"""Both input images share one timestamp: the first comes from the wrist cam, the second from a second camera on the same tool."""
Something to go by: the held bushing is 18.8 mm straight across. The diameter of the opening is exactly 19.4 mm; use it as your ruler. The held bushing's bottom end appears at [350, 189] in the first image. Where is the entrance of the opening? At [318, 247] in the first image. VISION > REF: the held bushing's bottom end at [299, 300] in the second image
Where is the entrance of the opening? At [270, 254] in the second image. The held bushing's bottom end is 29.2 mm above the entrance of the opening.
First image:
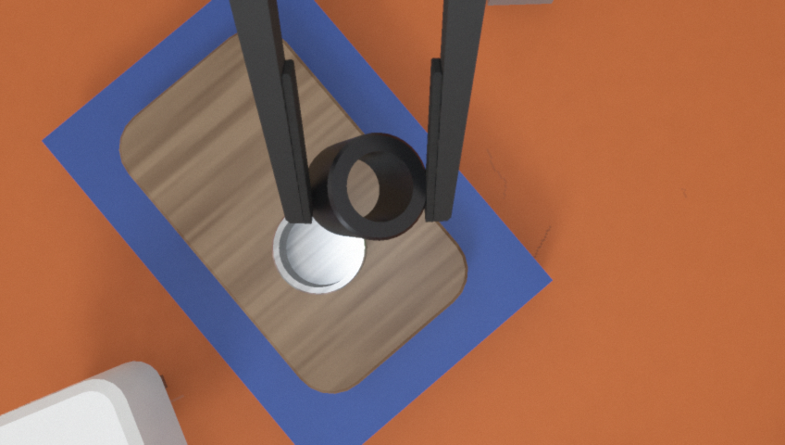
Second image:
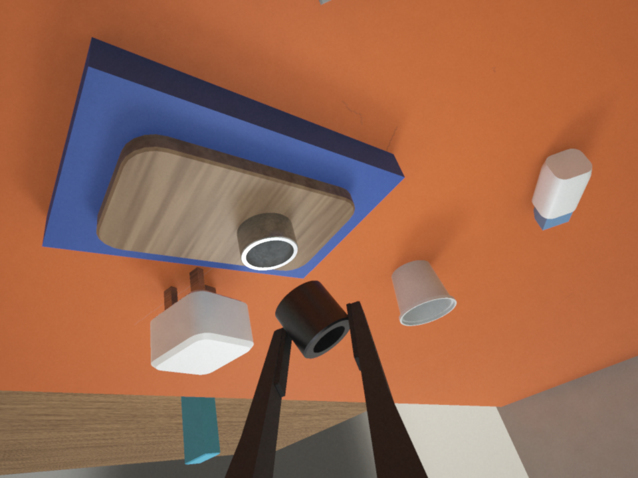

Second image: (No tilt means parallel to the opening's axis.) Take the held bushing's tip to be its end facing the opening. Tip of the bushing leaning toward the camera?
No
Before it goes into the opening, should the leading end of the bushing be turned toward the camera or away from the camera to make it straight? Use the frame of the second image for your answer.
toward
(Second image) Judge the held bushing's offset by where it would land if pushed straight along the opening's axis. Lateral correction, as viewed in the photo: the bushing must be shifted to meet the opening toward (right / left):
Left
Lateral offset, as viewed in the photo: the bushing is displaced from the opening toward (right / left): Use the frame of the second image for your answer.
Right
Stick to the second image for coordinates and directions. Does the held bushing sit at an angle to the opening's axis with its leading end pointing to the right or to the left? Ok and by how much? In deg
22° left
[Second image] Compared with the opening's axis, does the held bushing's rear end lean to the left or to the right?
Right
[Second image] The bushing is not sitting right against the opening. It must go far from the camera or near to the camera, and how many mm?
Far from the camera, by 13 mm.
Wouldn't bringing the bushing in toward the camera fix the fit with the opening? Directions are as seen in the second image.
No
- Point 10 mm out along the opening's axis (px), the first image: [313, 247]
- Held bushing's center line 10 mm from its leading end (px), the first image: [367, 187]
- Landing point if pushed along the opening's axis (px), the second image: [282, 231]
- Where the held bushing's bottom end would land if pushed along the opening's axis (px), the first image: [357, 200]
